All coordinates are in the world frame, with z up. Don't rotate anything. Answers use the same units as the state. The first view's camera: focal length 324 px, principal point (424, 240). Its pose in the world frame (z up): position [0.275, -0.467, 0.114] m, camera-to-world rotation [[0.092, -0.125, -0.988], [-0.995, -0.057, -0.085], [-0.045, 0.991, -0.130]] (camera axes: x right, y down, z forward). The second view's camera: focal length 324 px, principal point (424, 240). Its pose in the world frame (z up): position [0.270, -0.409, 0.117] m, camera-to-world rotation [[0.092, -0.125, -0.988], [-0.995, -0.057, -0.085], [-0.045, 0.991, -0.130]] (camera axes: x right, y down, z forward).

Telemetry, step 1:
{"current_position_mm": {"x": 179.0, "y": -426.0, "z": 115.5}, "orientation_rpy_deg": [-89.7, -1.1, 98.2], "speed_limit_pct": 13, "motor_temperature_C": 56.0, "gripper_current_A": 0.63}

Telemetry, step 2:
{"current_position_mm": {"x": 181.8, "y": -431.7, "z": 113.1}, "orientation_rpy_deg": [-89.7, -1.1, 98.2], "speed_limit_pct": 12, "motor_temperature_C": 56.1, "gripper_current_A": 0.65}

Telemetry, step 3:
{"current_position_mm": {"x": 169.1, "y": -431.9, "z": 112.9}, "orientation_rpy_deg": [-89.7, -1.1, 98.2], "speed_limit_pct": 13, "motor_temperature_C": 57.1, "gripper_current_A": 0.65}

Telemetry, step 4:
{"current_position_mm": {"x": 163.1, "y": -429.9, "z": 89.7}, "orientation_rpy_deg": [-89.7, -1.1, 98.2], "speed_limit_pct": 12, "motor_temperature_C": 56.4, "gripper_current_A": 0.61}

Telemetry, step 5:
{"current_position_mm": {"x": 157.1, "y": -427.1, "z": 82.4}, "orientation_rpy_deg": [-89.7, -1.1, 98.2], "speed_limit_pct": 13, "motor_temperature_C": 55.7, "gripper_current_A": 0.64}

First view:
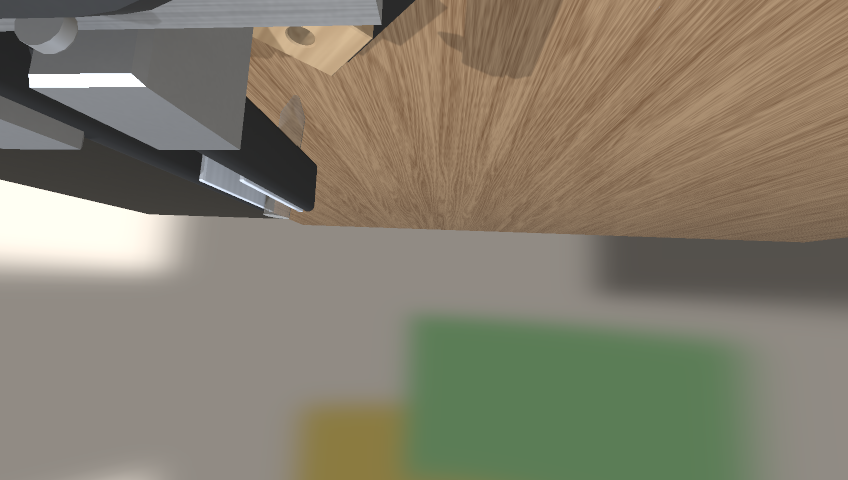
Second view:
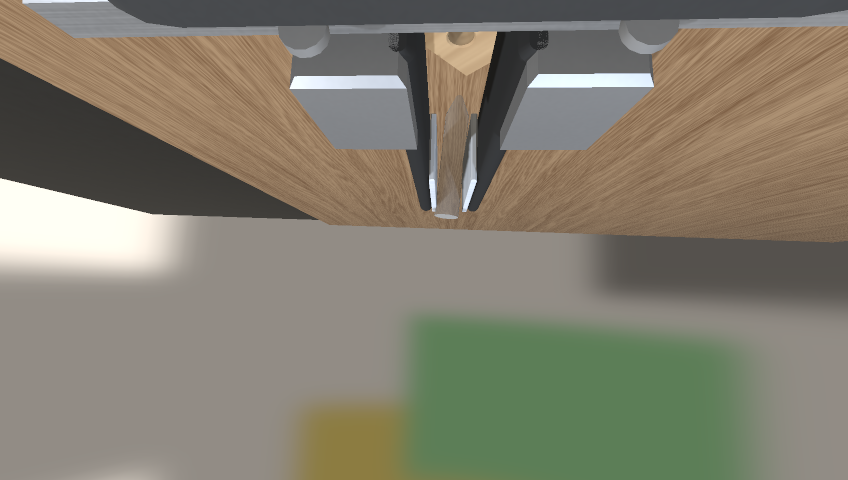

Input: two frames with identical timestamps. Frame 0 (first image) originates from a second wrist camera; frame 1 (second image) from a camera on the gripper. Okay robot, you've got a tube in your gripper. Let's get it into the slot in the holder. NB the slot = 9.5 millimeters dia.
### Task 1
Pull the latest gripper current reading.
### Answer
0.64 A
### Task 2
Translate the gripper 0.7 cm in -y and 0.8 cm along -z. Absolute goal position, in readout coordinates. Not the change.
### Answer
{"x": 157.1, "y": -434.1, "z": 74.4}
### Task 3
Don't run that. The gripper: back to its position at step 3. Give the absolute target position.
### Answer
{"x": 169.1, "y": -431.9, "z": 112.9}
